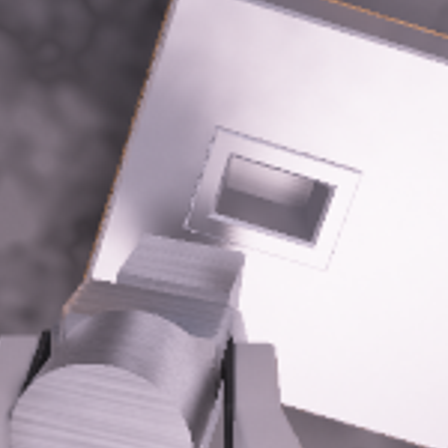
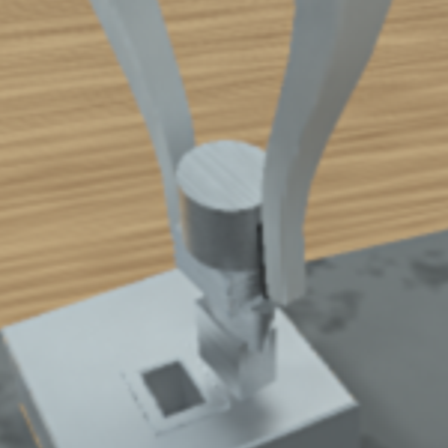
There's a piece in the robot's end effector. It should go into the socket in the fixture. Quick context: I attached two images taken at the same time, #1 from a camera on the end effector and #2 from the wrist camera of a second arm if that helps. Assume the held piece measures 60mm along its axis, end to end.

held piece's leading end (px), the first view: x=192, y=270
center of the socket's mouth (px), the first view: x=272, y=201
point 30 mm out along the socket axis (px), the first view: x=281, y=270
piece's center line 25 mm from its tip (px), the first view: x=162, y=327
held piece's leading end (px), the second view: x=237, y=369
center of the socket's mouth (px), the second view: x=172, y=385
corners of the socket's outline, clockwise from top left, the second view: x=139, y=371, x=178, y=357, x=206, y=399, x=166, y=415
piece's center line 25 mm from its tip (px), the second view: x=233, y=297
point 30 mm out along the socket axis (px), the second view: x=156, y=288
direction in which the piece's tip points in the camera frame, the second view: [0.03, 0.68, 0.73]
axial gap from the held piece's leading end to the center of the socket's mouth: 6.8 mm
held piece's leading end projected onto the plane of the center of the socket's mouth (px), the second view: x=239, y=390
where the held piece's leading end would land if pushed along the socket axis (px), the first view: x=193, y=255
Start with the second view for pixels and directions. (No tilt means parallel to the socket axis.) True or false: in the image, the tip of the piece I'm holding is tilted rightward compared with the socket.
False
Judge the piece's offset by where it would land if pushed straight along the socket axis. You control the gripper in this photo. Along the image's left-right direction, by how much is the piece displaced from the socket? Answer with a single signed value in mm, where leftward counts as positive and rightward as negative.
-15.8 mm
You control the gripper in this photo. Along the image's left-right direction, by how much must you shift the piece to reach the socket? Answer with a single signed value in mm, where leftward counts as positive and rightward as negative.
+15.8 mm
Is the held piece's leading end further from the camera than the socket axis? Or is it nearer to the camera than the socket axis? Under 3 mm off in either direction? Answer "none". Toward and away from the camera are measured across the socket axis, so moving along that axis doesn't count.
nearer
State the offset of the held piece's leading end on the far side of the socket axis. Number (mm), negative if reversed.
-5.2
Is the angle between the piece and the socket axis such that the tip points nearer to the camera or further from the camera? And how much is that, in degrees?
9° further
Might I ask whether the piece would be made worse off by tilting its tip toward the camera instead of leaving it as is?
No
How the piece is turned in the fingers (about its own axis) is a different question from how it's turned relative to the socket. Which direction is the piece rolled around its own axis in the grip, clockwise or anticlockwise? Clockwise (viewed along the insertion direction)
clockwise
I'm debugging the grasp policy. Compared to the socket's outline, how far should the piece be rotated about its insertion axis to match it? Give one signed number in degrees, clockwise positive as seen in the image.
10°
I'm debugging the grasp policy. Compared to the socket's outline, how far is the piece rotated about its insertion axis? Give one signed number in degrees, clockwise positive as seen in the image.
-10°
